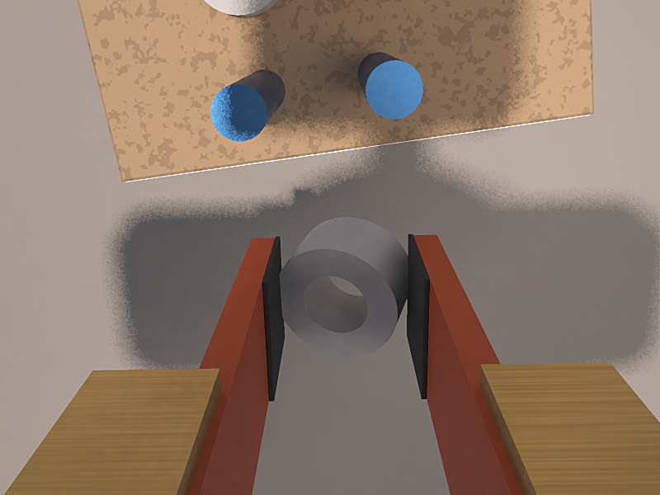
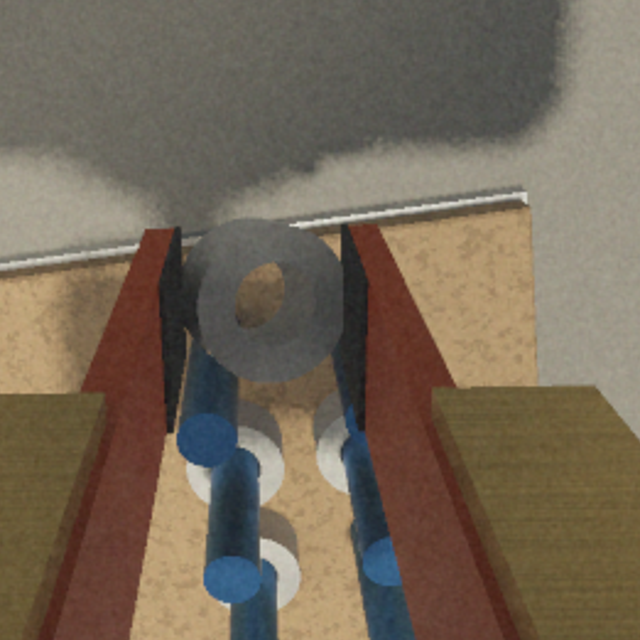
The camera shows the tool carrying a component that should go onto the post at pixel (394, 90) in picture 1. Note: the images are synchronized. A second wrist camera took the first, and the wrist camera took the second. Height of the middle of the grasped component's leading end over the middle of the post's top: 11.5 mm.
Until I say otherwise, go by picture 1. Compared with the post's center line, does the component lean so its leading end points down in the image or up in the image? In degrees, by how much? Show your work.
Leading end at [354, 269]
10 mm back along its center line: [341, 294]
If it were straight, that would be at [356, 286]
The difference has a component of 9.2 px down in the image
At about 4.63 px/mm, that's 9.2 / 4.63 = 2.0 mm
Its rear end leans asin(2.0 / 10) = 12° that way, so its leading end points up in the image
So: 12° up
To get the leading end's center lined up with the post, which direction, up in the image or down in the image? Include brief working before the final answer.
Leading end at [354, 269], post at [394, 90]
Gap along the axis ≈ 11.5 mm
Pushed straight on, it lands at [353, 252]
Its miss has a component of 162.2 px down in the image
Scale that way ≈ 4.44 px/mm
Offset = 162.2 / 4.44 = 36.5 mm
So: up
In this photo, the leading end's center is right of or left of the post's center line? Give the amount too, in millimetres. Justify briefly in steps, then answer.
Leading end at [354, 269], post at [394, 90]
Gap along the axis ≈ 11.5 mm
Pushed straight on, it lands at [353, 252]
Its miss has a component of 37.1 px left
Scale that way ≈ 4.51 px/mm
Offset = 37.1 / 4.51 = 8.2 mm
So: 8.2 mm left
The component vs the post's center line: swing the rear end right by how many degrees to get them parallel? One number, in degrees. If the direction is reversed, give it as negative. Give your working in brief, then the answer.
Leading end at [354, 269]
10 mm back along its center line: [341, 294]
If it were straight, that would be at [356, 286]
The difference has a component of 15.1 px left
At about 4.98 px/mm, that's 15.1 / 4.98 = 3.0 mm
Its rear end leans asin(3.0 / 10) = 17° that way, so its leading end points right
So: 17
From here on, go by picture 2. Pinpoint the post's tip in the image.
[206, 440]
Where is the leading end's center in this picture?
[248, 290]
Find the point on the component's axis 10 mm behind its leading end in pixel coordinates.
[267, 300]
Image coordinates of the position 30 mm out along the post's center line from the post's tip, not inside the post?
[197, 538]
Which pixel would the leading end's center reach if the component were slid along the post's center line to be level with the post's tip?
[248, 267]
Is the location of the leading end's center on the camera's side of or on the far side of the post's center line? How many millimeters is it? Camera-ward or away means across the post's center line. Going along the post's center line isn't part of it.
36.9 mm to the camera's side
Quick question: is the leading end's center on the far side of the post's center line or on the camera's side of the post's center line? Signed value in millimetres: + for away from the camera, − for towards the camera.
-36.9
